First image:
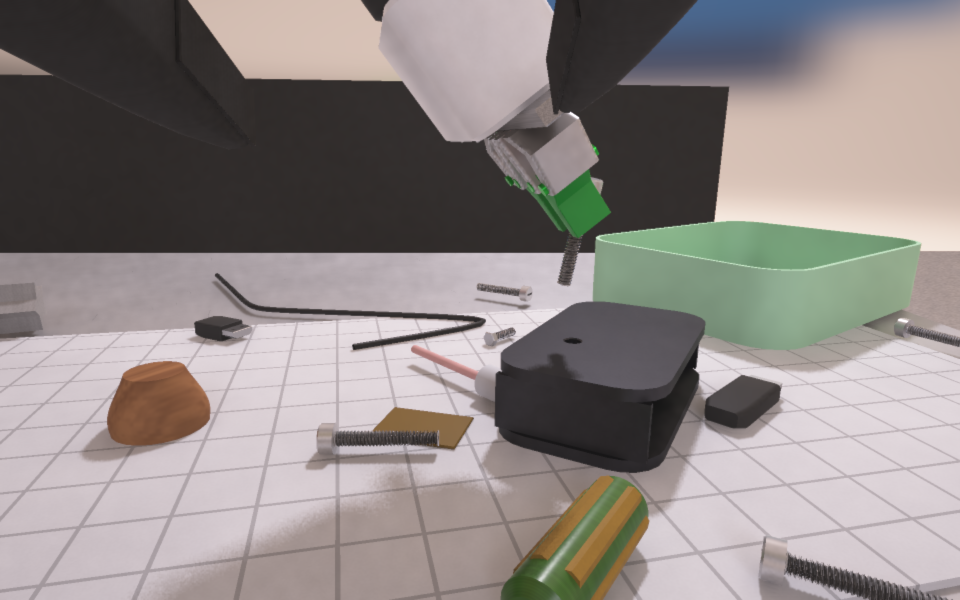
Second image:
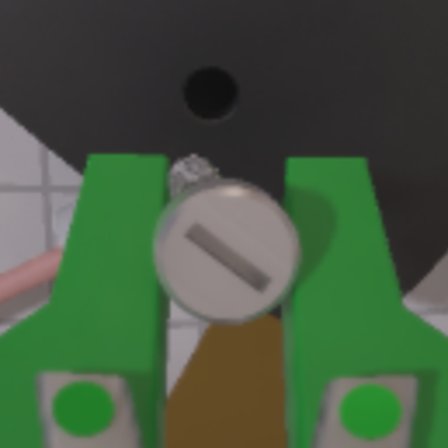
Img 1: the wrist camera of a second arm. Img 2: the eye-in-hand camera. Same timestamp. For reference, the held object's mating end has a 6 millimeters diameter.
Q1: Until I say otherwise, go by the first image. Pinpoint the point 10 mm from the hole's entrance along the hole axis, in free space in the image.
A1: (574, 317)
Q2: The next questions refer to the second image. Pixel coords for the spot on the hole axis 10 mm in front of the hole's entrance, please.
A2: (209, 113)
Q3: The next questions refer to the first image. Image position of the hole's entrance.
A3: (572, 340)
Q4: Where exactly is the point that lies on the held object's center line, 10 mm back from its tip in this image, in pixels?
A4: (569, 260)
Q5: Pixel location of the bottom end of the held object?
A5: (563, 284)
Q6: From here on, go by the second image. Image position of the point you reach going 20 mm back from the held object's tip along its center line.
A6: (205, 208)
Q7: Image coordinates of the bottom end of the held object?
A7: (192, 180)
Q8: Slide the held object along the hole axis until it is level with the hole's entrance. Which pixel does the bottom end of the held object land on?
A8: (197, 127)
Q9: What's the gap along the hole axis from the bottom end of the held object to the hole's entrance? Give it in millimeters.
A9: 24.1 mm
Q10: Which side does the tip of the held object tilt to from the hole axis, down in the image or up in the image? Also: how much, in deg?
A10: 9.1° down
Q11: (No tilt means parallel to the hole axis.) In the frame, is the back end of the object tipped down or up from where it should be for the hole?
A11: up
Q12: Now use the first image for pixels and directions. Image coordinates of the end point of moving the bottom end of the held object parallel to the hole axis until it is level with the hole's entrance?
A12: (561, 339)
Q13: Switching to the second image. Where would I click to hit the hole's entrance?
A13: (210, 95)
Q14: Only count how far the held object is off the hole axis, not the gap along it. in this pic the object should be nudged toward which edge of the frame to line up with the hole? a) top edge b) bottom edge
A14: a
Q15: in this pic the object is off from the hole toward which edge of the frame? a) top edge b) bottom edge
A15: b
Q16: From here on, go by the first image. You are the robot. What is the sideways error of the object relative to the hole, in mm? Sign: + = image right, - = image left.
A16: -4.9 mm
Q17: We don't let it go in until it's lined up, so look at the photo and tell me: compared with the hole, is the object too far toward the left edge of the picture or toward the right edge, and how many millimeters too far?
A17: Toward the left edge, 4.9 mm
